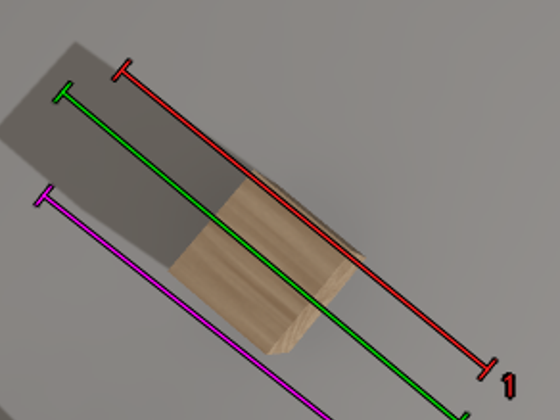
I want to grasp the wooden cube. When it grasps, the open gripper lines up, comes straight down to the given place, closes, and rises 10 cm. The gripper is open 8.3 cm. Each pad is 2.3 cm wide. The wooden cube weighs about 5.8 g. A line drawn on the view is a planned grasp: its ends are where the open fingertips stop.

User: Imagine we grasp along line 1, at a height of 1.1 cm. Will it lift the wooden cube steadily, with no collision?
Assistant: Yes
